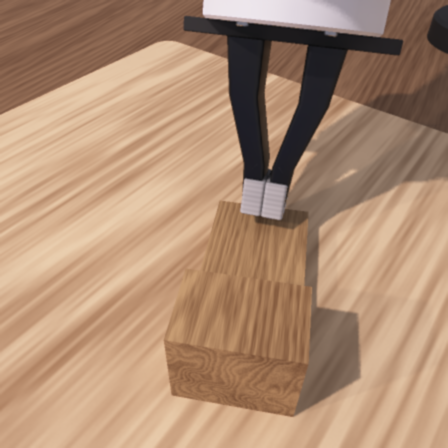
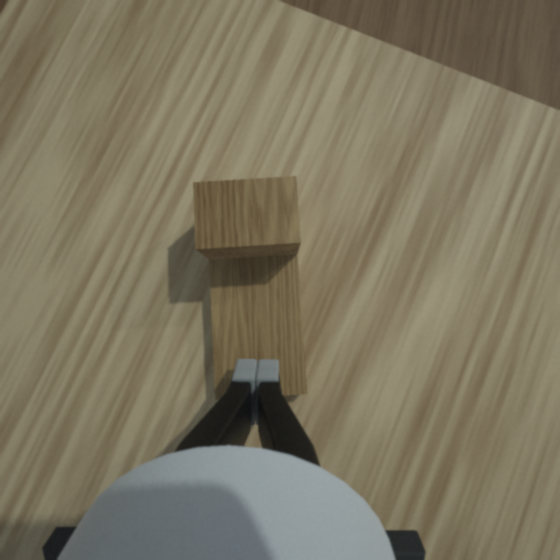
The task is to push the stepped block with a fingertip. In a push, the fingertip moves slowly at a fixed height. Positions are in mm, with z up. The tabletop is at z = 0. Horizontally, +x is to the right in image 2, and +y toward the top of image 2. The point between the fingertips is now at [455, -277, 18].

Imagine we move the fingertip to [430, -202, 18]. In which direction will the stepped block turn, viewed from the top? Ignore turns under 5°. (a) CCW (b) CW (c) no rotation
b
